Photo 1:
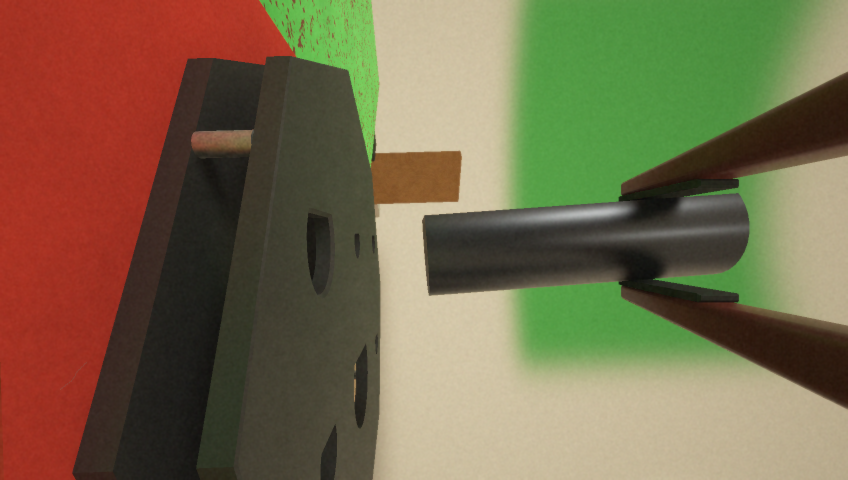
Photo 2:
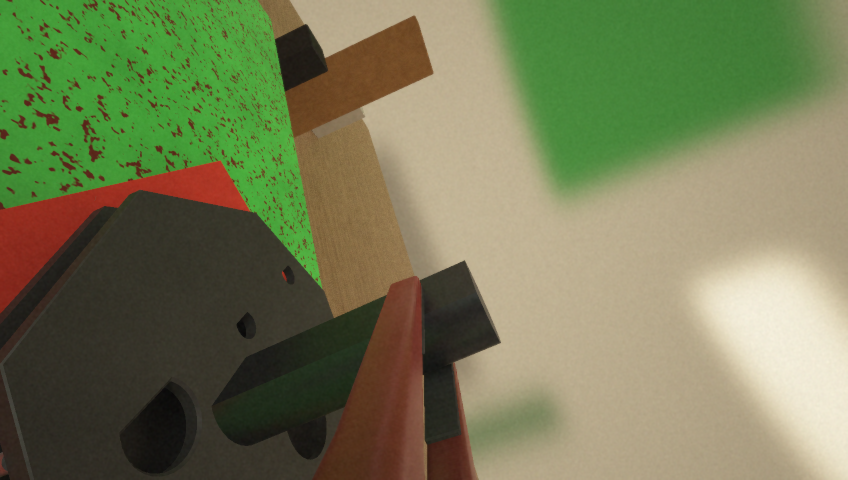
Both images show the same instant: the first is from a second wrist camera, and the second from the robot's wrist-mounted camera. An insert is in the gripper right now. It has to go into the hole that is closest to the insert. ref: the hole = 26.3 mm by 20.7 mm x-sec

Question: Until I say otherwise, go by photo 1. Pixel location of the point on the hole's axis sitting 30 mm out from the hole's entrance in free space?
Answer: [437, 240]

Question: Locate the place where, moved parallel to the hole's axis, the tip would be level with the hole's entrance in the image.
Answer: [322, 249]

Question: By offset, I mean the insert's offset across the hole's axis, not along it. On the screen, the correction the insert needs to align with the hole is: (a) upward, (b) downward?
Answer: (a) upward

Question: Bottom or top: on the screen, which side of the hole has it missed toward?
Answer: bottom

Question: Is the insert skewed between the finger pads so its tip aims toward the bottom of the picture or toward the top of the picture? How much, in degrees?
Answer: down, 4 degrees

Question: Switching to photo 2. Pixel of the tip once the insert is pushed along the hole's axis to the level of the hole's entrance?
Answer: [168, 426]

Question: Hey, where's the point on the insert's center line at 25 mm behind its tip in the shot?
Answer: [318, 366]

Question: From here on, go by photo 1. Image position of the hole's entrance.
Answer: [322, 243]

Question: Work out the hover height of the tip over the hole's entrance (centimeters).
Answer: 2.7 cm

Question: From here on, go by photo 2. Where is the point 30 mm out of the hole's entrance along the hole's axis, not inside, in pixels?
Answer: [251, 390]

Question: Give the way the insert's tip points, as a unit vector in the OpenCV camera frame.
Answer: [-0.90, 0.41, 0.11]

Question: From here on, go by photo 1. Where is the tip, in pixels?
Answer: [425, 246]

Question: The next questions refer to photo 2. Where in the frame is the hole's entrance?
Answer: [165, 423]

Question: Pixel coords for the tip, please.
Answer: [244, 398]

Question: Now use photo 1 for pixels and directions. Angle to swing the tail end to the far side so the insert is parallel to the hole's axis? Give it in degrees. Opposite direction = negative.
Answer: -1

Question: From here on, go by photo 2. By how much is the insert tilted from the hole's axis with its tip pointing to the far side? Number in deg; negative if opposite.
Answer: 0

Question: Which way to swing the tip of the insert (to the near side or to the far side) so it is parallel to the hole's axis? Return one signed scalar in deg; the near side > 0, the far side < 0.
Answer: 0
